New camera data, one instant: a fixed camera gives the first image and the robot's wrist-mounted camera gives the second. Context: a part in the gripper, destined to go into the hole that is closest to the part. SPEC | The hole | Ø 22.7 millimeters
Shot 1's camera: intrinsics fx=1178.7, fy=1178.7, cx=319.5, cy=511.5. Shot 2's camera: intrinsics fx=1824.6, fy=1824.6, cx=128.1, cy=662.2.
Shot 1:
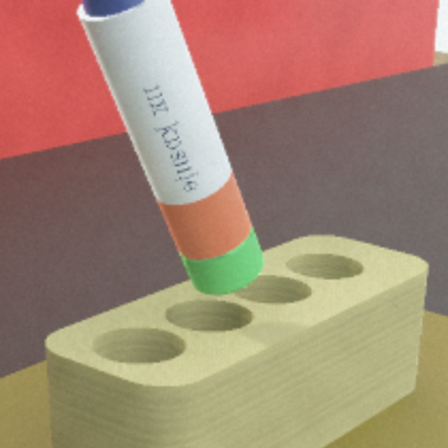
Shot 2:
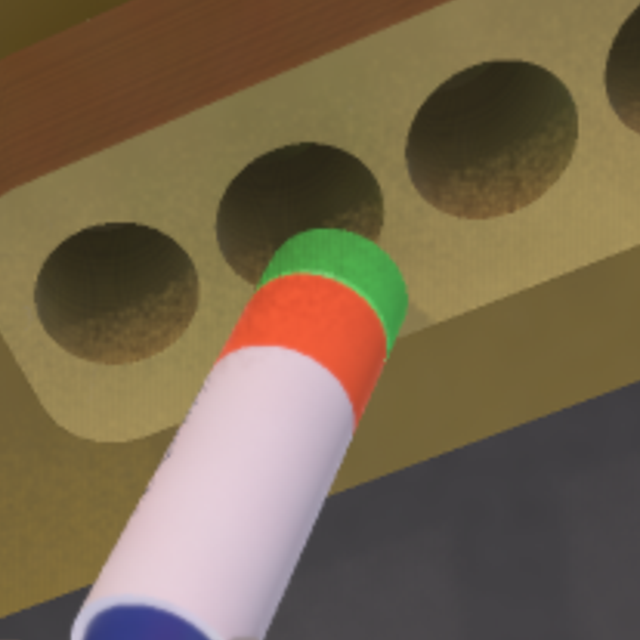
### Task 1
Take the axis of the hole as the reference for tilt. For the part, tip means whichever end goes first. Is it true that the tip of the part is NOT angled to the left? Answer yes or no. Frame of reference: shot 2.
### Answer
yes

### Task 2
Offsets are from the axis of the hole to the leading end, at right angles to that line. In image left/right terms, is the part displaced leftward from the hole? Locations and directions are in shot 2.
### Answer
No

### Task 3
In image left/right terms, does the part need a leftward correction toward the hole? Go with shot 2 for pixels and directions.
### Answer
Yes

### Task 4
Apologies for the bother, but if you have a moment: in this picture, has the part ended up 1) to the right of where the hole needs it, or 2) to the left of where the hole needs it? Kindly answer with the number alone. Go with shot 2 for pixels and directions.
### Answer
1

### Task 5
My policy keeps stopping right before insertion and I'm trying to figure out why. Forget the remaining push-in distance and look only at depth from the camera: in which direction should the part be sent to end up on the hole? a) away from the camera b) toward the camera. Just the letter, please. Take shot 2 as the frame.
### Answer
b
